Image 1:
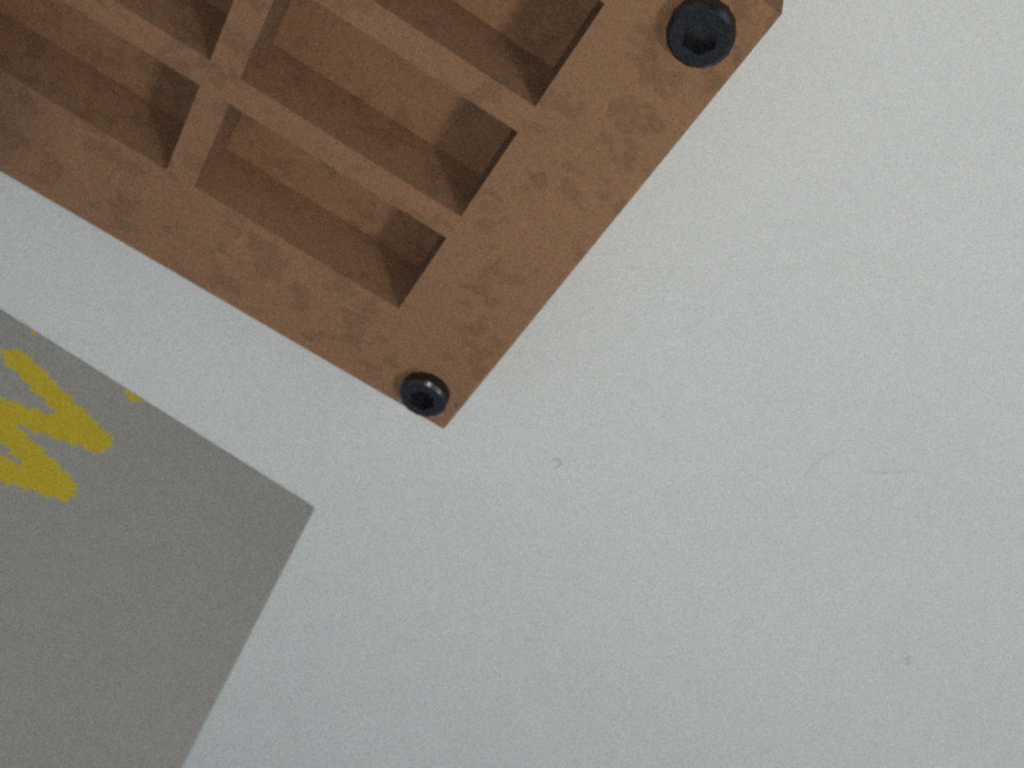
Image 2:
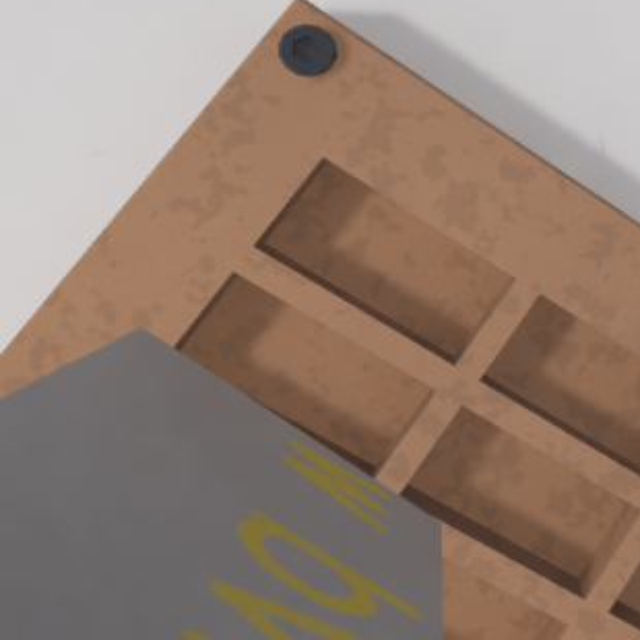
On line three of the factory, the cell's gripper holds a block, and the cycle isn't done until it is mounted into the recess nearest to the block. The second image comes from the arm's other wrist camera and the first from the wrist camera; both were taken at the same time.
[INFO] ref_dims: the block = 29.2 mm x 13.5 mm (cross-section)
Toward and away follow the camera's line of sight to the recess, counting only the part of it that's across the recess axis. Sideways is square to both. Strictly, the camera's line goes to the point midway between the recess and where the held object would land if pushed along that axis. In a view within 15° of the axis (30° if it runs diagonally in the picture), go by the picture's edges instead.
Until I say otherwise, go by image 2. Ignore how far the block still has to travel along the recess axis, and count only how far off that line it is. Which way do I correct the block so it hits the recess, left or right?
left
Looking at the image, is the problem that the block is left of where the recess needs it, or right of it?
It's right of it.
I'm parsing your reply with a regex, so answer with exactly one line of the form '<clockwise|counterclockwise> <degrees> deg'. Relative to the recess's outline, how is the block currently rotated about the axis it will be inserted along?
clockwise 4 deg
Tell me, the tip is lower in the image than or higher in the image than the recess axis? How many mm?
1.0 mm lower
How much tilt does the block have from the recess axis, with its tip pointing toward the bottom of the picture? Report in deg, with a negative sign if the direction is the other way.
-1
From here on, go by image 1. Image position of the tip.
(115, 444)
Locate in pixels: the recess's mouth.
(376, 105)
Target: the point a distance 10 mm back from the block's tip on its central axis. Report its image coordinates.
(43, 541)
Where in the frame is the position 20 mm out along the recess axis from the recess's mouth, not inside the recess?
(312, 198)
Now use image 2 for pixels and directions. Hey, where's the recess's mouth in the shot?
(303, 378)
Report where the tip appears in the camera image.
(240, 496)
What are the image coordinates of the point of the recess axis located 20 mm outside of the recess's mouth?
(282, 406)
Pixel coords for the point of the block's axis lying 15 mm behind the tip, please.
(204, 553)
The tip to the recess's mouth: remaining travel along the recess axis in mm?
57.1 mm
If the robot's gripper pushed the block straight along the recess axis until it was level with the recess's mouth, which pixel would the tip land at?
(315, 385)
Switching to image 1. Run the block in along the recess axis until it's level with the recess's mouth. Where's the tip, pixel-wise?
(363, 96)
